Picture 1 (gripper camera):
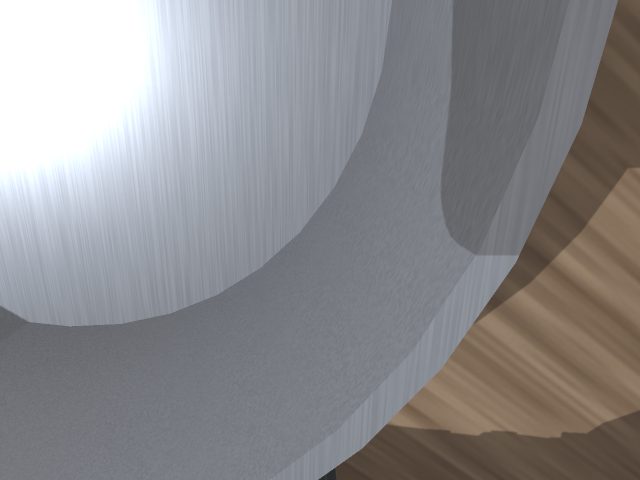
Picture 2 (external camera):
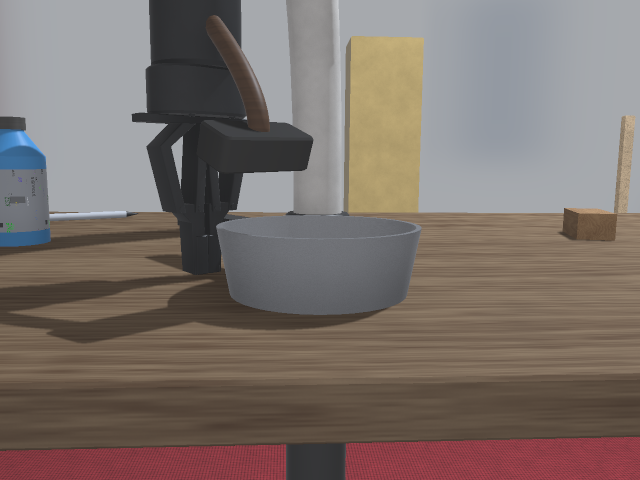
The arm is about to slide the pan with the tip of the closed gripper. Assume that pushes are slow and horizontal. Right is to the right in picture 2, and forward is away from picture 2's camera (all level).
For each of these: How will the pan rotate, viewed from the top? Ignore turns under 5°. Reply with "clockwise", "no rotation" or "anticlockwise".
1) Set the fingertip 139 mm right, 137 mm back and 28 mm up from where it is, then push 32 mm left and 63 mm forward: no rotation
